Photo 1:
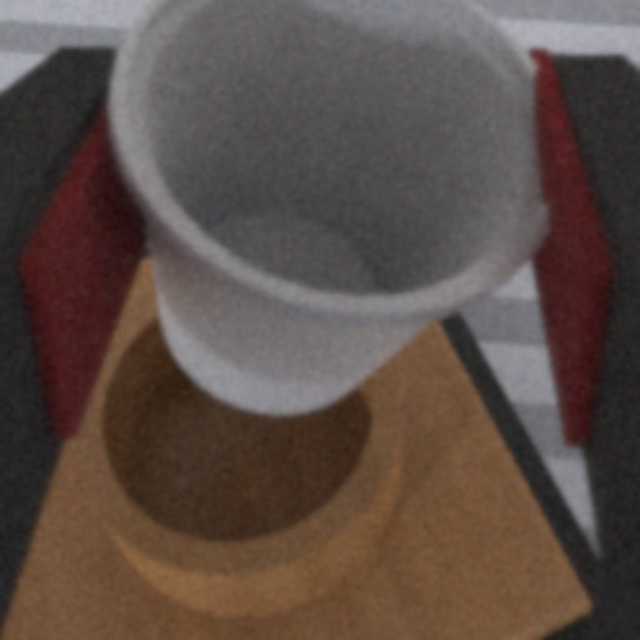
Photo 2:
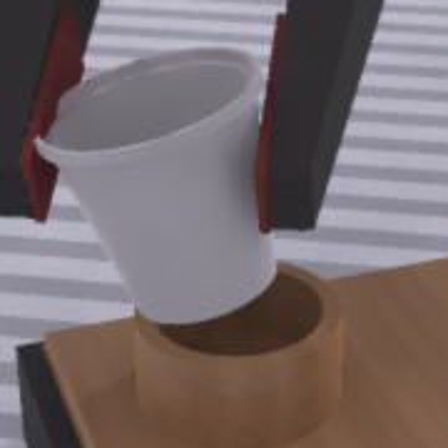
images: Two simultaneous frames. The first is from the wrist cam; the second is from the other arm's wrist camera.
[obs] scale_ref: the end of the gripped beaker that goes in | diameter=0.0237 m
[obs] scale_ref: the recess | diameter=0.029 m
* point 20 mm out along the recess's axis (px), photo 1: (215, 314)
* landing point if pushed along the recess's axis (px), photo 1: (282, 343)
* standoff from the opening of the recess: 9 mm
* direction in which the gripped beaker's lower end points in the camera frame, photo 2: [0.25, 0.88, 0.40]
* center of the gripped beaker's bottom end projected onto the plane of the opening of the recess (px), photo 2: (208, 330)
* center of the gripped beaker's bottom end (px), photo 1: (275, 305)
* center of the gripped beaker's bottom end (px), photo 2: (206, 283)
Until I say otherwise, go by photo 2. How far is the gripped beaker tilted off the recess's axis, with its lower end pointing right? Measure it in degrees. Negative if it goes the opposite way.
+14
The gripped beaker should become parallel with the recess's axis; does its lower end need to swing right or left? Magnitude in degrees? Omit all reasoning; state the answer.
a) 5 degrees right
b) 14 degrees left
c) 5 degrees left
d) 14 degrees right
b
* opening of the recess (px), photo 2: (238, 309)
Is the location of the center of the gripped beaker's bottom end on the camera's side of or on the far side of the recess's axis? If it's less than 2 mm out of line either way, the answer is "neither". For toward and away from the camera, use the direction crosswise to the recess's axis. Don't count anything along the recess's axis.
camera's side
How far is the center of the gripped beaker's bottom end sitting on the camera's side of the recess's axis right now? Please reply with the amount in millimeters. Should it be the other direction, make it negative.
+6
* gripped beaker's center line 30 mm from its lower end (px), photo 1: (338, 134)
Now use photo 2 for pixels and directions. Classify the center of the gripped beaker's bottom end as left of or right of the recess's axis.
left
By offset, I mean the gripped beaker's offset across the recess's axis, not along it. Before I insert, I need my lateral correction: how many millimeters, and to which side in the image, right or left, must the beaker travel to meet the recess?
5 mm, right
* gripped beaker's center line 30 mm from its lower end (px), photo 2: (153, 120)
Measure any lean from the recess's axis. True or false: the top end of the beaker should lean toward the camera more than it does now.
True
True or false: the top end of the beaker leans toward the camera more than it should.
False
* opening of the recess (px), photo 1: (239, 402)
